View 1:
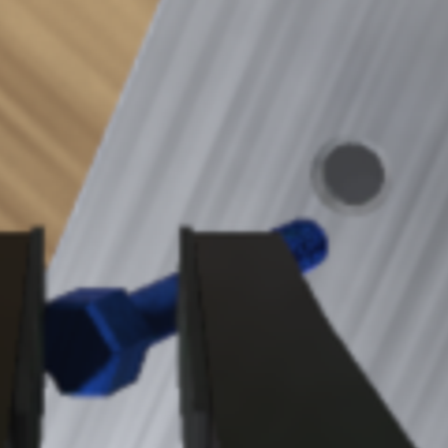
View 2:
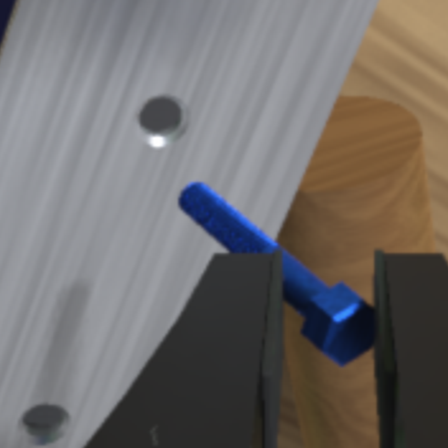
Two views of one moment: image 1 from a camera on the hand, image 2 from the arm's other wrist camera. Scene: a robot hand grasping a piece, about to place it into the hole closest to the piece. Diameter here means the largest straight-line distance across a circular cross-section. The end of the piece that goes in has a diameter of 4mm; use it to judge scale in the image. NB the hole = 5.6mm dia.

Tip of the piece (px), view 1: (307, 242)
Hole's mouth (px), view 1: (351, 176)
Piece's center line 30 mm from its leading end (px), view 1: (80, 347)
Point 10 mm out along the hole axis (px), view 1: (331, 200)
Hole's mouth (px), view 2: (161, 120)
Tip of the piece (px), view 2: (193, 196)
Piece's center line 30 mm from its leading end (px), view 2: (349, 331)
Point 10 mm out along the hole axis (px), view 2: (176, 159)
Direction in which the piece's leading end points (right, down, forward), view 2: [-0.57, -0.33, 0.75]
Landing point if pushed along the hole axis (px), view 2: (161, 113)
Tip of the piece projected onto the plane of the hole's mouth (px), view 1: (351, 188)

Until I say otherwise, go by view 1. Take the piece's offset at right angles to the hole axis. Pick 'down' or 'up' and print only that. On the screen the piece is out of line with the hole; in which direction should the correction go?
up

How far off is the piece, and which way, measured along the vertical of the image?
1.1 mm toward the bottom

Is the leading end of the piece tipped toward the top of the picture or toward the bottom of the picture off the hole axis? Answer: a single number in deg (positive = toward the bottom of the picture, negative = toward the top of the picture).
-1

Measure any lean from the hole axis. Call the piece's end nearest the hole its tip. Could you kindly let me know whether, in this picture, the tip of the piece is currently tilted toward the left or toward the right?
The tip is tilted toward the right.

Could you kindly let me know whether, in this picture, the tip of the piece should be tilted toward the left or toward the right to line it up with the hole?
The tip should be tilted toward the left.

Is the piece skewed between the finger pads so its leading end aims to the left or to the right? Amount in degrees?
Right, 35 deg

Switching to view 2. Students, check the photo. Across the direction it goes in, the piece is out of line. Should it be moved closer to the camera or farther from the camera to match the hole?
Farther

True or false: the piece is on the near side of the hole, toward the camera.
True
